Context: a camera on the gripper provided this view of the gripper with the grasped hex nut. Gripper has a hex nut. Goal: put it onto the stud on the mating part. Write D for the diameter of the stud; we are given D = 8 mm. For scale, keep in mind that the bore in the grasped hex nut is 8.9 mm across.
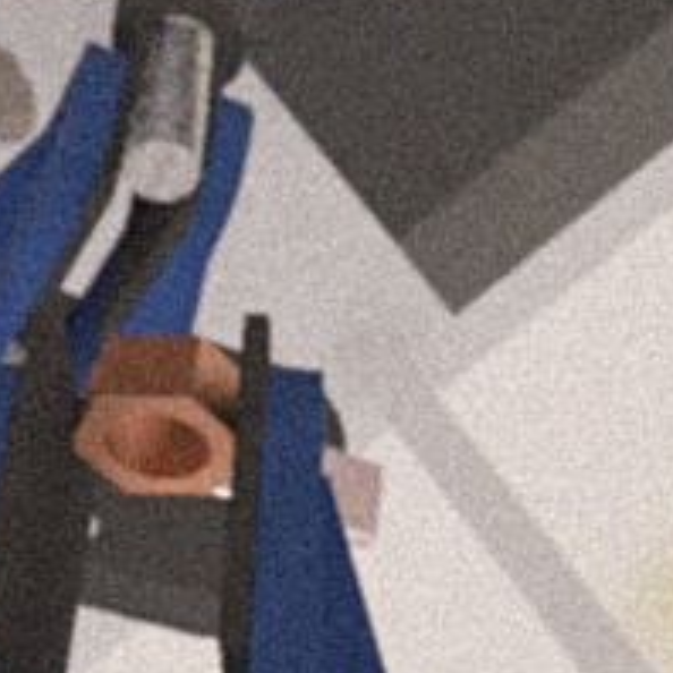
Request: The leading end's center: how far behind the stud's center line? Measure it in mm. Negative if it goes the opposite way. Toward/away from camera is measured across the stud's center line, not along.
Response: -2.4
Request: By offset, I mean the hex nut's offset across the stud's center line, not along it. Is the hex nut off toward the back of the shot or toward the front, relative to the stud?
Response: Toward the front
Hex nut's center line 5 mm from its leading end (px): [160, 429]
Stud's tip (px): [159, 172]
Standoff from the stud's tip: 30.0 mm
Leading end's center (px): [169, 383]
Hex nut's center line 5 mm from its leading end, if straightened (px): [163, 428]
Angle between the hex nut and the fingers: 4°
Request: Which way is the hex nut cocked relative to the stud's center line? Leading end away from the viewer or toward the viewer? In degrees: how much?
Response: 3° toward
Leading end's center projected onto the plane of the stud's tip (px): [197, 158]
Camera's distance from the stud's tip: 13.3 cm
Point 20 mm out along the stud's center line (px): [138, 313]
